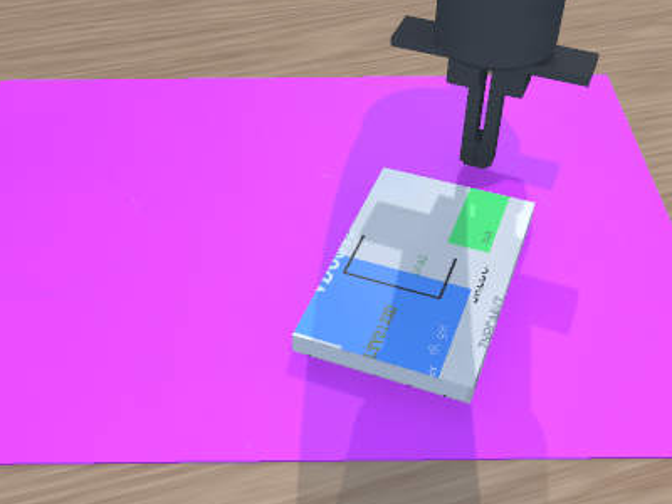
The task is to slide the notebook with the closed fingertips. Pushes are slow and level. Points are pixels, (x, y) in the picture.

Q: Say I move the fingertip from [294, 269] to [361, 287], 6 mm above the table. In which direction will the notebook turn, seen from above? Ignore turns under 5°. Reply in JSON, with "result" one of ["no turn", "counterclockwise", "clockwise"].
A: {"result": "counterclockwise"}
